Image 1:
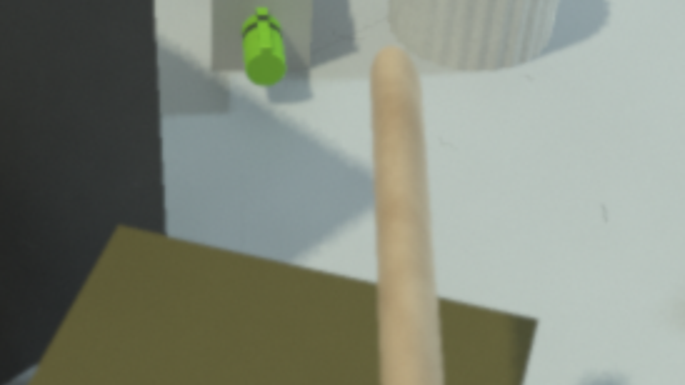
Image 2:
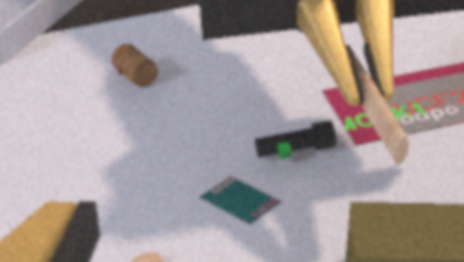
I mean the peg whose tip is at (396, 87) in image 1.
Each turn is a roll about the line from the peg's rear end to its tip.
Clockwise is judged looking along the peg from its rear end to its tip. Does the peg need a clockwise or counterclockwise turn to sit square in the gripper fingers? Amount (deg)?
12 degrees clockwise
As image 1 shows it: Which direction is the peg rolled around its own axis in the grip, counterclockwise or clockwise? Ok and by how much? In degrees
12 degrees counterclockwise
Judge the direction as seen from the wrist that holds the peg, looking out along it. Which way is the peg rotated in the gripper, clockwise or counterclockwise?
Counterclockwise
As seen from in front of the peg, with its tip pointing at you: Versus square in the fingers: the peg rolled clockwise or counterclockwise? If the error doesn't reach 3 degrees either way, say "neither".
Clockwise
